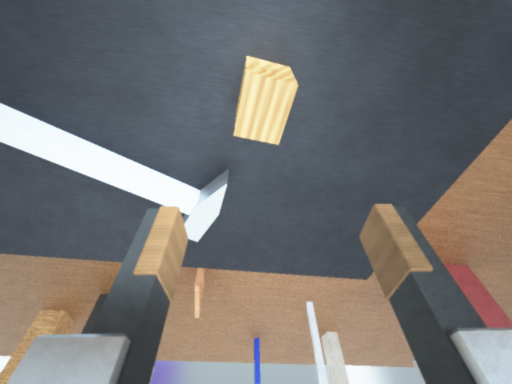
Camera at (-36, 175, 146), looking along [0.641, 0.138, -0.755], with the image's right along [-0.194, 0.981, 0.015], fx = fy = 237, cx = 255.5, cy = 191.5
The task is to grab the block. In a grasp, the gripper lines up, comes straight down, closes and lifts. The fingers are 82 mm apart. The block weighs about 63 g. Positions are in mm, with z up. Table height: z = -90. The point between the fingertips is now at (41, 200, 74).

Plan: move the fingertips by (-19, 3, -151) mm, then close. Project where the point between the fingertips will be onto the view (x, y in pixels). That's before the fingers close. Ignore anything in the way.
(271, 80)

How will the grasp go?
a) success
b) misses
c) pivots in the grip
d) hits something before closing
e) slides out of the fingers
a
